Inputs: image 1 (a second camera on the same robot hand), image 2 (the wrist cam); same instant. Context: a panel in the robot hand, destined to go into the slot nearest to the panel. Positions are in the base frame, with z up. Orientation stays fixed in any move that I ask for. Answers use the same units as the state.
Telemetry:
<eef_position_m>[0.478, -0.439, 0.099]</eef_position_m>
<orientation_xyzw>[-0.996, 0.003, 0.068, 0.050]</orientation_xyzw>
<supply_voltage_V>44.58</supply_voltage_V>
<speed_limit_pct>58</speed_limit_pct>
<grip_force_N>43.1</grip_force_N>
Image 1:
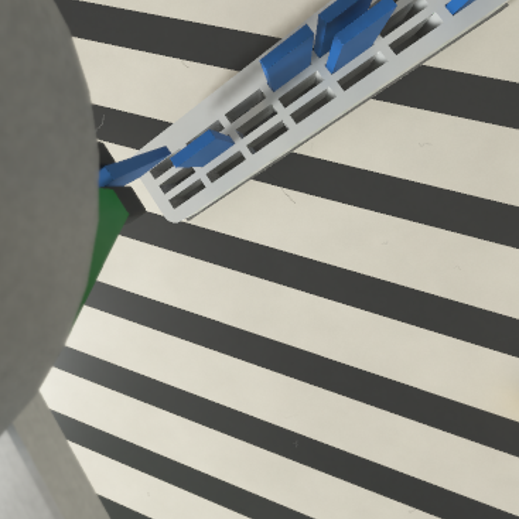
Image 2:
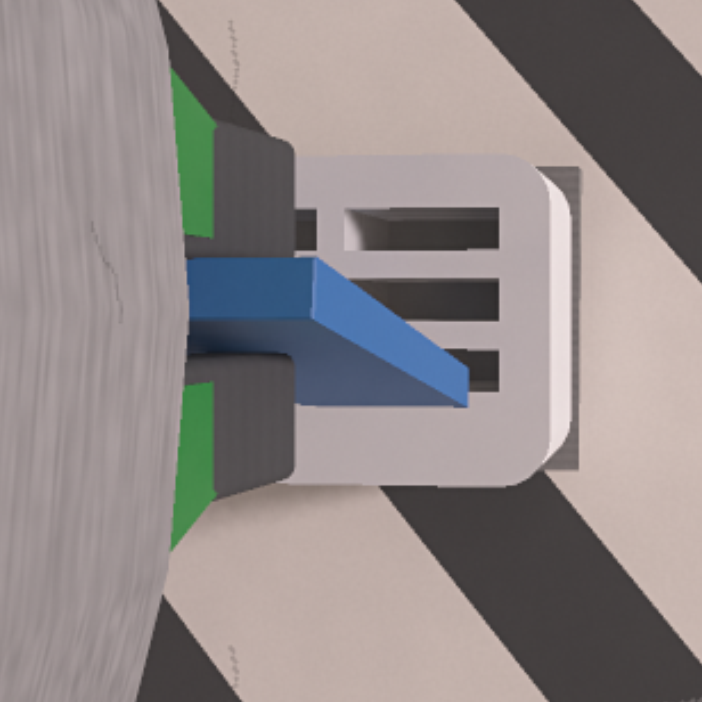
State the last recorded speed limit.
58%
